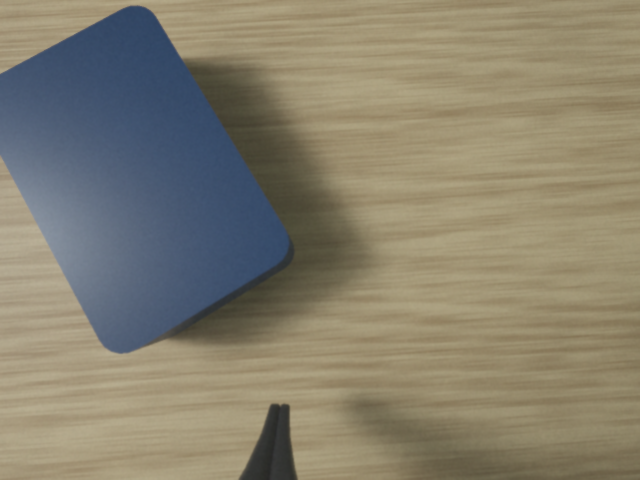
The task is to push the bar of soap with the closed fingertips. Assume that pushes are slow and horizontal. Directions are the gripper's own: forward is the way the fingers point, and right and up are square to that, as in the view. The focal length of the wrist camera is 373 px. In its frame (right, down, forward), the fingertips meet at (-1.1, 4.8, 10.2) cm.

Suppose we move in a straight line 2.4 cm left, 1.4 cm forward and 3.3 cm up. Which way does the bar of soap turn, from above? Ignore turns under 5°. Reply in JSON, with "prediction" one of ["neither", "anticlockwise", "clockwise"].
{"prediction": "neither"}
